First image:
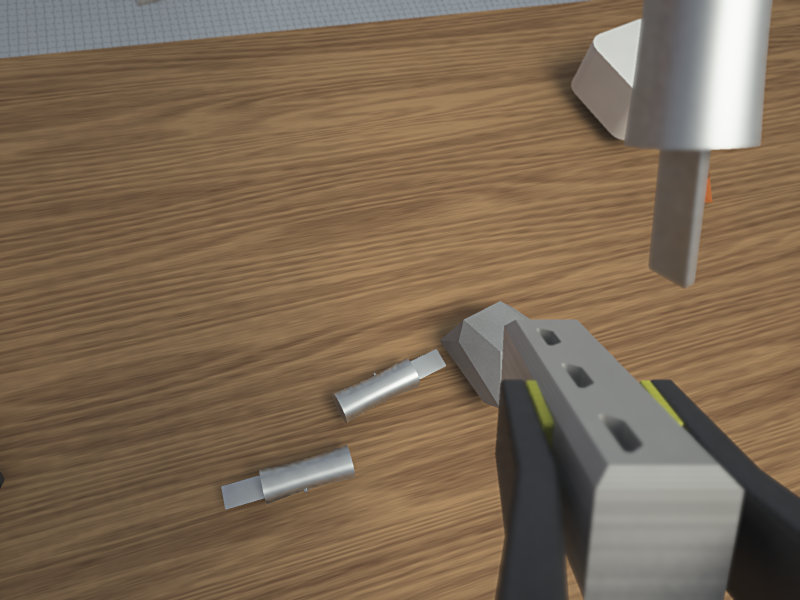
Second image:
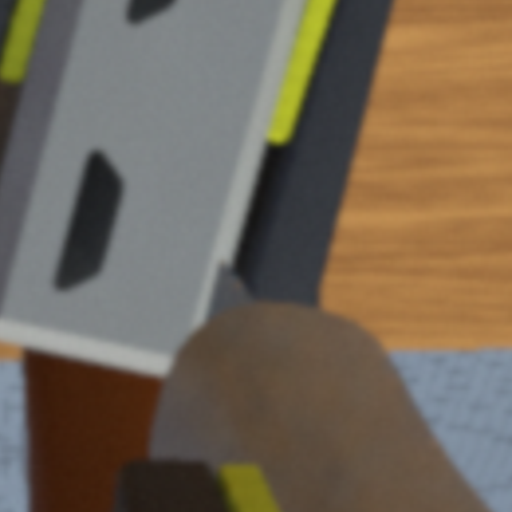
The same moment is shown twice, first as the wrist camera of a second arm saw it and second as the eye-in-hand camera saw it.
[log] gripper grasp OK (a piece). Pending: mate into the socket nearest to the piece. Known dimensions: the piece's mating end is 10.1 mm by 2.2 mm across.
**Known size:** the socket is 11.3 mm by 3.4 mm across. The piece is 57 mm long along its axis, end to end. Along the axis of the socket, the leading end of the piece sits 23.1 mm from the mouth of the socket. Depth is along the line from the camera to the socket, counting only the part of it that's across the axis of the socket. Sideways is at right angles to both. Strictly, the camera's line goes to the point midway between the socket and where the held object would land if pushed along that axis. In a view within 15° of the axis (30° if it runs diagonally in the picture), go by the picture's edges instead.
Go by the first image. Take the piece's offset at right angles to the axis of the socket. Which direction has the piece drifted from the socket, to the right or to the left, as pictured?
It has drifted to the right.
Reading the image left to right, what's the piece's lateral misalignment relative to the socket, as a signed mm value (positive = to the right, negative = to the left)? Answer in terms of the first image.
+4 mm
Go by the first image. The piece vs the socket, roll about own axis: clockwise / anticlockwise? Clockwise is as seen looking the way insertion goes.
anticlockwise
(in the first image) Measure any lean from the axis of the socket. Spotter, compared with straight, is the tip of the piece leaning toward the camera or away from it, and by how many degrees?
Away from the camera, 3°
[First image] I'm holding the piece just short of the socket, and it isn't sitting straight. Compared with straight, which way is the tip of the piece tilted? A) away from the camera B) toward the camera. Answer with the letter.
A
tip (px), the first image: [673, 277]
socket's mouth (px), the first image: [622, 432]
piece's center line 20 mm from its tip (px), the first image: [691, 118]
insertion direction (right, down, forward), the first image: [0.00, 0.96, 0.27]
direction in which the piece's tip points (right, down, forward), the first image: [0.04, 0.95, 0.31]
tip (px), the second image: [217, 333]
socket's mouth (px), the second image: [91, 224]
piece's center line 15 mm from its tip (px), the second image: [267, 415]
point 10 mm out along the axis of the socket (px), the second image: [118, 258]
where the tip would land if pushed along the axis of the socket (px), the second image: [141, 245]
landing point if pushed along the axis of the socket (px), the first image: [652, 434]
